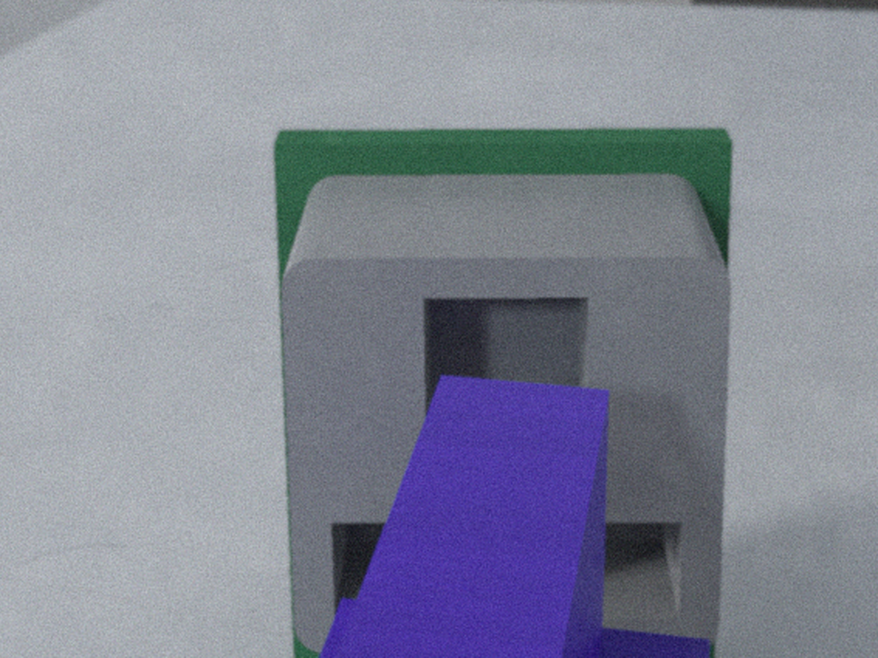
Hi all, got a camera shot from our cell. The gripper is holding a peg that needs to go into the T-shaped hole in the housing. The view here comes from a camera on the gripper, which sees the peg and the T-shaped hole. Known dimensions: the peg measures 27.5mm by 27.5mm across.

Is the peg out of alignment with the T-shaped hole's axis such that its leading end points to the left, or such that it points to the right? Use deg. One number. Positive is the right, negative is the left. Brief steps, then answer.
Leading end at (523, 549)
10 mm back along its center line: (502, 638)
If it were straight, that would be at (526, 630)
The difference has a component of 24.6 px to the left
At about 14.95 px/mm, that's 24.6 / 14.95 = 1.6 mm
Its tail end leans asin(1.6 / 10) = 9° that way, so its leading end points to the right
Answer: +9
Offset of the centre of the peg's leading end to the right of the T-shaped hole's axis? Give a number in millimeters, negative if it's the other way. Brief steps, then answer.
Leading end at (523, 549), T-shaped hole at (506, 462)
Gap along the axis ≈ 13.1 mm
Pushed straight in, it lands at (519, 462)
Its miss has a component of 13.0 px to the right
Scale that way ≈ 12.41 px/mm
Offset = 13.0 / 12.41 = 1.0 mm
Answer: +1.0
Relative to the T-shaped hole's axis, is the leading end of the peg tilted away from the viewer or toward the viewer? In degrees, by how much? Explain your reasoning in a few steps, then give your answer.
Leading end at (523, 549)
10 mm back along its center line: (502, 638)
If it were straight, that would be at (526, 630)
The difference has a component of 7.9 px away from the viewer
At about 13.15 px/mm, that's 7.9 / 13.15 = 0.6 mm
Its tail end leans asin(0.6 / 10) = 3° that way, so its leading end points toward the viewer
Answer: 3° toward
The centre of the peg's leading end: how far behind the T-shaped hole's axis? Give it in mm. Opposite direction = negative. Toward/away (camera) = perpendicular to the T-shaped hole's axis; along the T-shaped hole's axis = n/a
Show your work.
Leading end at (523, 549), T-shaped hole at (506, 462)
Gap along the axis ≈ 13.1 mm
Pushed straight in, it lands at (519, 462)
Its miss has a component of 0.2 px toward the viewer
Scale that way ≈ 11.24 px/mm
Offset = 0.2 / 11.24 = 0.0 mm
Answer: 0.0
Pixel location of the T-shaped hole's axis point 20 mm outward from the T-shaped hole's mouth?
(510, 604)
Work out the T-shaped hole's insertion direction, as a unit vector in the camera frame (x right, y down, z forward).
[0.02, -0.25, 0.97]
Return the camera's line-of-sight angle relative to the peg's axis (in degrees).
36
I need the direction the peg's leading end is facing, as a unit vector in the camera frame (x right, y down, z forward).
[0.18, -0.31, 0.93]
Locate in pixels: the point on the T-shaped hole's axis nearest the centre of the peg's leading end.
(508, 550)
